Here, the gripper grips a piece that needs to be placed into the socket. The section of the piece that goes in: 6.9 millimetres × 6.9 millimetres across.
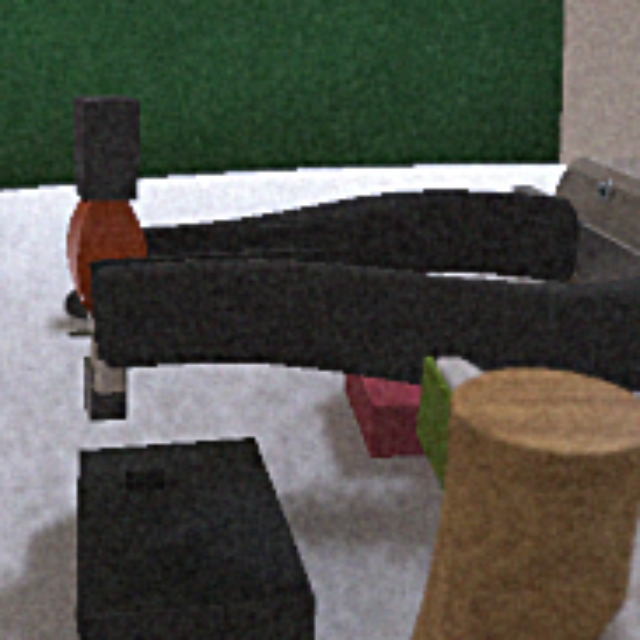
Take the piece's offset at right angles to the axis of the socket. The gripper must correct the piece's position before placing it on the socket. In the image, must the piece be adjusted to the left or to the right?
To the right
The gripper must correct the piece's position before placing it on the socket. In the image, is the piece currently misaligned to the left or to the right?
To the left
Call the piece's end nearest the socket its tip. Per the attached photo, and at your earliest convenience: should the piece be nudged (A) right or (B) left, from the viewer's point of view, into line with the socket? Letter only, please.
A
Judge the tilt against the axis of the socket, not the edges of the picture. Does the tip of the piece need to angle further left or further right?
Further right
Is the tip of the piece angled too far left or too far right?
Too far left
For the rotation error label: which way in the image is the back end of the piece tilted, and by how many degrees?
Right, 4°
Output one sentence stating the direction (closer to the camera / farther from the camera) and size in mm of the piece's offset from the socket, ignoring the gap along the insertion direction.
The piece is 4.4 mm farther from the camera.
